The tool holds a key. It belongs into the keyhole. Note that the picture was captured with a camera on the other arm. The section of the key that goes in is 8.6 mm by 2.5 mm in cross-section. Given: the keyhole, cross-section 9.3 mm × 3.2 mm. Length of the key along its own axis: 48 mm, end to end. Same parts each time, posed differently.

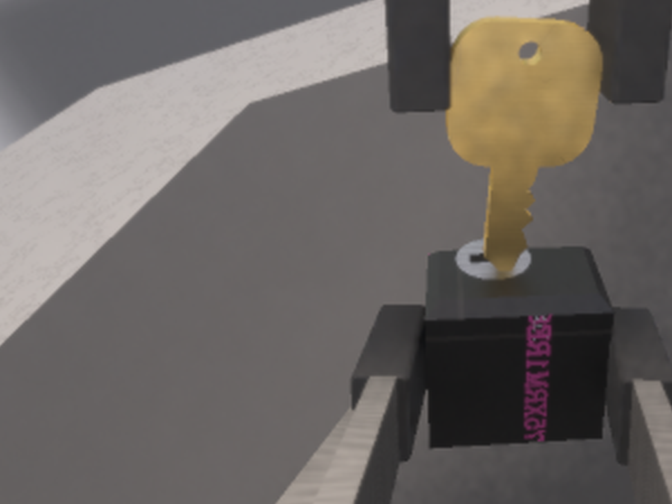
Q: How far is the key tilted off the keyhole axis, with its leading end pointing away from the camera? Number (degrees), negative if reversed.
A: -0.6
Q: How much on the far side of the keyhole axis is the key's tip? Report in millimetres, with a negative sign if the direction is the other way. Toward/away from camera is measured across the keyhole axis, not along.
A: -3
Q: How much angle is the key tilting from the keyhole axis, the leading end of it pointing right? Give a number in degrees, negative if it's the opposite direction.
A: -4.3
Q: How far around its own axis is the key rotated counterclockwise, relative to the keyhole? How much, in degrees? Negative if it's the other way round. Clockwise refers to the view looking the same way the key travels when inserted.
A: +5.5
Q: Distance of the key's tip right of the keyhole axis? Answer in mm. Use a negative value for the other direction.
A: +2

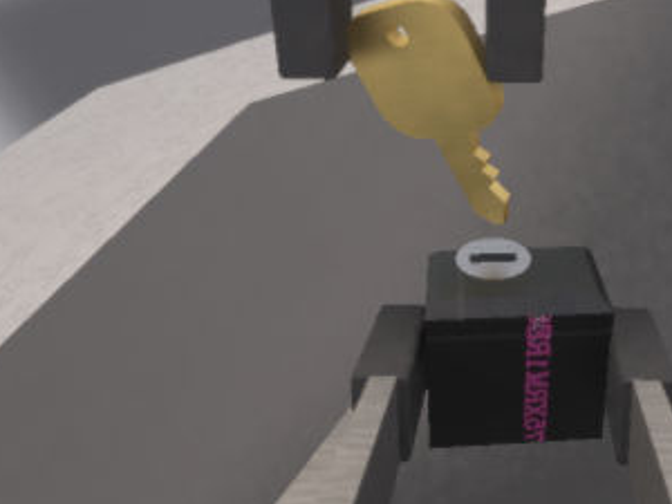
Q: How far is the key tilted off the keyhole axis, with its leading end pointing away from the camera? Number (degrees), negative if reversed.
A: +6.5
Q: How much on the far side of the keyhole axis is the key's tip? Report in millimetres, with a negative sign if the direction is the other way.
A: +4
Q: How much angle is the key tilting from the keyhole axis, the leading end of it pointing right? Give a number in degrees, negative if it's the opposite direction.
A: +24.2
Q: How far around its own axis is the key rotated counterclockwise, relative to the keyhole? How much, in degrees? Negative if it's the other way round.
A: -31.4
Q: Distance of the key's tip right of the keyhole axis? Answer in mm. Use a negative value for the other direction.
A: +1

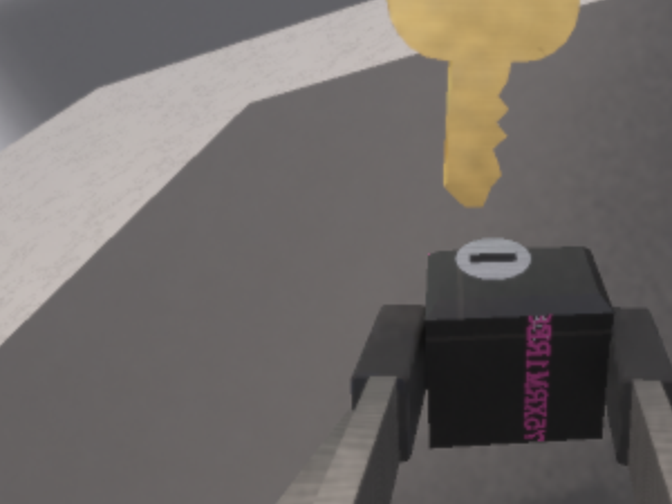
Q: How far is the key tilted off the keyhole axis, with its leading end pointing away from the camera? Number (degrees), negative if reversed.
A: -4.4
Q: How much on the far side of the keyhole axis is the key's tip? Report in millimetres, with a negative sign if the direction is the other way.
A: -24
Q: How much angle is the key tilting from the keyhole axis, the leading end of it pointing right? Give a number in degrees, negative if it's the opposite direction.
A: -3.2
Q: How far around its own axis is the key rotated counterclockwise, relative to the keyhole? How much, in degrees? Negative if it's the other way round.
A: +9.6
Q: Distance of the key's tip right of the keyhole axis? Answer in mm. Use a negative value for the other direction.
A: -4

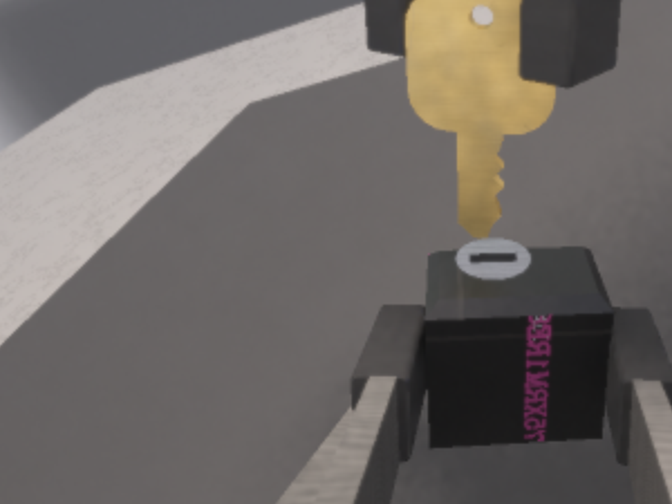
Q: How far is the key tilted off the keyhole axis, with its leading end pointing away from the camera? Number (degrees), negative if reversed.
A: 0.0
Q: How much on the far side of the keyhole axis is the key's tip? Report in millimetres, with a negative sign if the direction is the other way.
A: 0
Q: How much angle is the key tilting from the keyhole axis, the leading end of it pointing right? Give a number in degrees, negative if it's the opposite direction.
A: 0.0
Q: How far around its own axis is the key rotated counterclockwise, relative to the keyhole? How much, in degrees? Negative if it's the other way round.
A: -10.7
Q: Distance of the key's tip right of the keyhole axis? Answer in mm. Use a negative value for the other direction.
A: -2

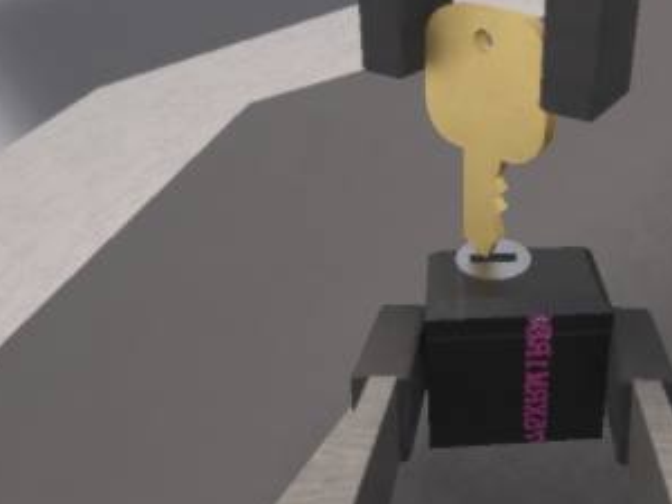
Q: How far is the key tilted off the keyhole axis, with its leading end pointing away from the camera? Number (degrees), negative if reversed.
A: +1.5
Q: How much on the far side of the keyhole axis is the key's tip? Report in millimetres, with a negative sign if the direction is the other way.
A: 0
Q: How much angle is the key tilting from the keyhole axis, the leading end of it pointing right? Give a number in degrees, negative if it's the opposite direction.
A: -0.6
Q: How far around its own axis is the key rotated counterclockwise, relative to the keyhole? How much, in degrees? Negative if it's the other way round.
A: -39.8
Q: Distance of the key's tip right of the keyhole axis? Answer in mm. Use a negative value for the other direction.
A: -2

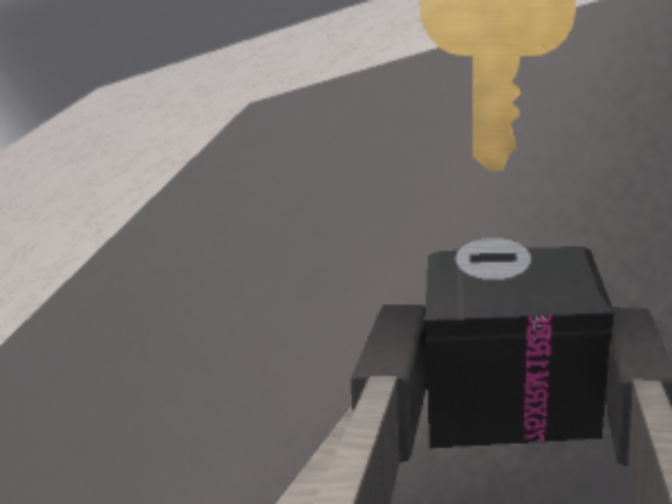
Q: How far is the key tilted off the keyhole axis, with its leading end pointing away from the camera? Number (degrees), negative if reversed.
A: 0.0
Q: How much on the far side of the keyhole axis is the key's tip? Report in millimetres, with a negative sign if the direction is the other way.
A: 0
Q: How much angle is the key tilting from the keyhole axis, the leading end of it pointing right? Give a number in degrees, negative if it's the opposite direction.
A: +0.2
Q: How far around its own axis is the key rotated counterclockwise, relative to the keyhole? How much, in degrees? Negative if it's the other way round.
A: -2.6
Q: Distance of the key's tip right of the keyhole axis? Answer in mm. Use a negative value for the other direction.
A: 0

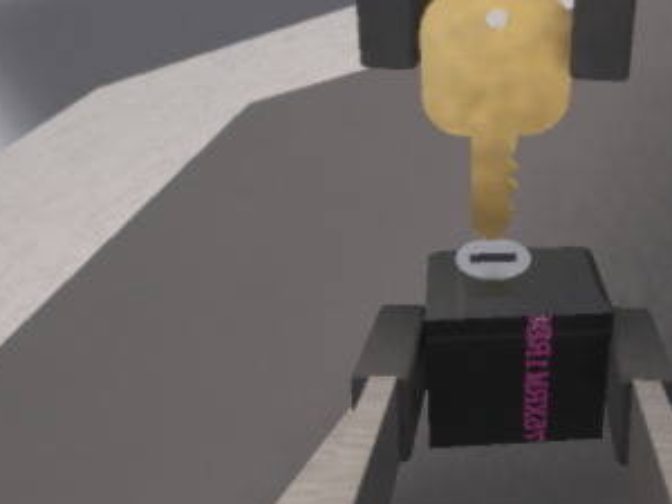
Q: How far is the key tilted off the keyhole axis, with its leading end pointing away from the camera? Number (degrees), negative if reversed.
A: 0.0
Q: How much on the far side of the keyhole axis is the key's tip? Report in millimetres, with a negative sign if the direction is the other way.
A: 0
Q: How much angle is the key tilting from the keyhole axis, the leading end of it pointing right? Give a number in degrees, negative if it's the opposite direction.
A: 0.0
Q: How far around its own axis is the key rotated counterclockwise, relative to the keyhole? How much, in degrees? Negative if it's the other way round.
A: 0.0
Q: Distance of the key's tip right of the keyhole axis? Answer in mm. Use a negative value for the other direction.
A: 0

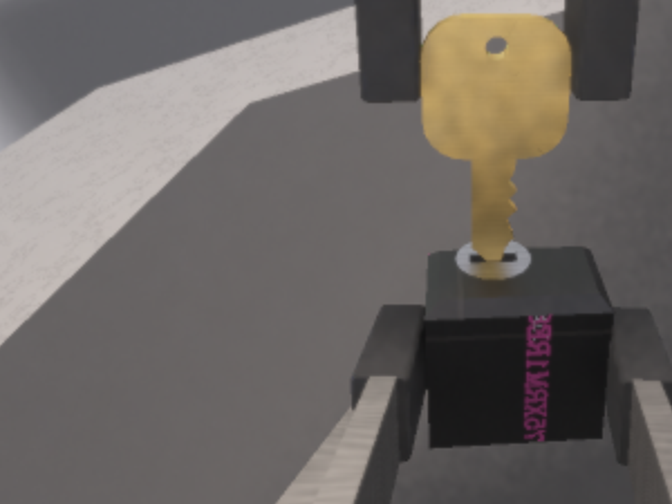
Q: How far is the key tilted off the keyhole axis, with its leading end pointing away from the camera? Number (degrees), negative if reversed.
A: 0.0
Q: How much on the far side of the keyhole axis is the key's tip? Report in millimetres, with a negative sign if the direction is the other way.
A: 0
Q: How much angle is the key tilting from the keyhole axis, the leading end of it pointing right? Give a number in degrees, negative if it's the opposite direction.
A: 0.0
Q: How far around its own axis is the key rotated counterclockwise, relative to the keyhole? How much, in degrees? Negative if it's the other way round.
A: 0.0
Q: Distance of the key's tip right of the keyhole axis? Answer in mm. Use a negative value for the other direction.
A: 0
